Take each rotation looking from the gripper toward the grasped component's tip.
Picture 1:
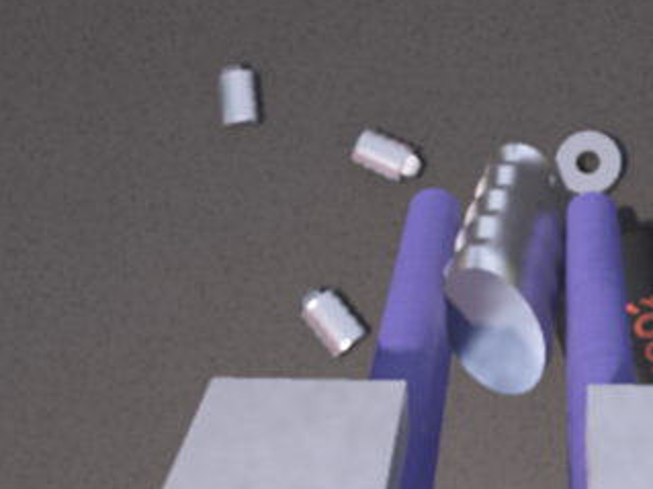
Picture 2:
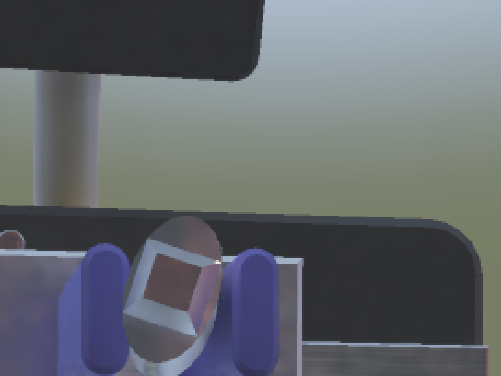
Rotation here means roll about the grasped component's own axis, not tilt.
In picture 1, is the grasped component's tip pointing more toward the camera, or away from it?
away
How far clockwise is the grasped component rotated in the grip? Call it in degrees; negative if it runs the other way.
-18
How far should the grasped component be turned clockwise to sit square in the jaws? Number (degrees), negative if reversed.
18
